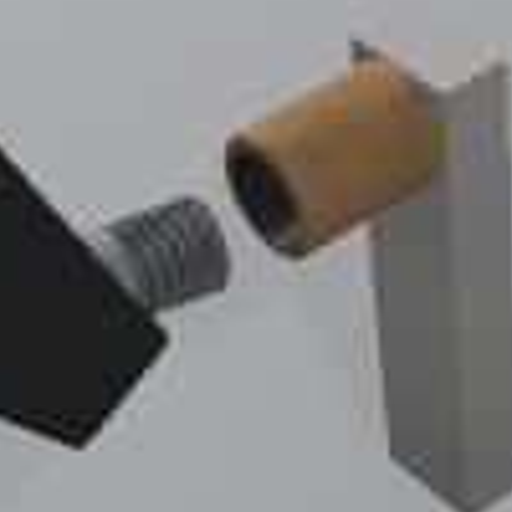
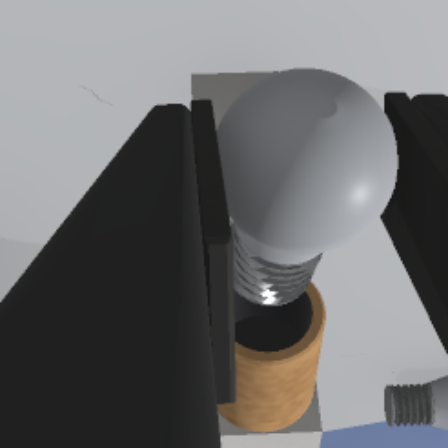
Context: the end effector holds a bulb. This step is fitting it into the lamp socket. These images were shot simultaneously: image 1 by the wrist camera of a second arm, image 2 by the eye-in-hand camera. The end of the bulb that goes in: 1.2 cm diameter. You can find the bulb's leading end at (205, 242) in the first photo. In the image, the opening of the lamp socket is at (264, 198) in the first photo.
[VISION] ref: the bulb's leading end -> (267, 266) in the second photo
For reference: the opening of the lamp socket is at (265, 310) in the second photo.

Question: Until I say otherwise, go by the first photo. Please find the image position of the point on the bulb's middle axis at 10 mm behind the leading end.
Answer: (128, 271)

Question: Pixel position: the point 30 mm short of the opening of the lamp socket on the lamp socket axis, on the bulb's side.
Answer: (50, 324)

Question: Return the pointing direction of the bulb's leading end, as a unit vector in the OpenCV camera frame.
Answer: [0.77, -0.31, 0.56]

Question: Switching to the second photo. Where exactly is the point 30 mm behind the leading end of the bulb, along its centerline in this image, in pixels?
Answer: (313, 134)

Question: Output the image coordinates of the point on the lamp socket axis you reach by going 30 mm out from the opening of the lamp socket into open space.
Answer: (276, 171)

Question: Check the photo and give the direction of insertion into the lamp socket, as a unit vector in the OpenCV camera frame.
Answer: [0.00, 0.64, 0.77]

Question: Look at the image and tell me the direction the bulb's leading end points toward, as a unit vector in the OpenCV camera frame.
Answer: [-0.11, 0.55, 0.83]

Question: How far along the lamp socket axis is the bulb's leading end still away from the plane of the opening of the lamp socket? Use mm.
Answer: 9 mm

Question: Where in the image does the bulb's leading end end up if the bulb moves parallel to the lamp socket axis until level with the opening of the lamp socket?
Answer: (264, 302)

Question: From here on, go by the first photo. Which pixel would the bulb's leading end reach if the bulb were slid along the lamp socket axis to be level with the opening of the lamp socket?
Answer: (266, 207)

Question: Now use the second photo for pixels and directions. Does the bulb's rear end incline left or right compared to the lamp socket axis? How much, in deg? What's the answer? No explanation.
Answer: right, 7°

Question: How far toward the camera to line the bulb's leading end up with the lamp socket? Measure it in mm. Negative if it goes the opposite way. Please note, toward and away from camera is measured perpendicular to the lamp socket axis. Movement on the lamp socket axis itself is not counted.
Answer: 1

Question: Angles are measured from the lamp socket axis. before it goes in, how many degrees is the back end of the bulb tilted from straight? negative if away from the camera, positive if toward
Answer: +5°

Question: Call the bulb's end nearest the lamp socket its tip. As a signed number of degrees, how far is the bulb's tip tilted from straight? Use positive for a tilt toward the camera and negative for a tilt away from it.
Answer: -5°

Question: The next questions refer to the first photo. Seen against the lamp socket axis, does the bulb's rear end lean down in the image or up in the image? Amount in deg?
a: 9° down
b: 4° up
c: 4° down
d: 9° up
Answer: d

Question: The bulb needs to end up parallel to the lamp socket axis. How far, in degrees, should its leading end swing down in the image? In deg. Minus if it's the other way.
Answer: -9
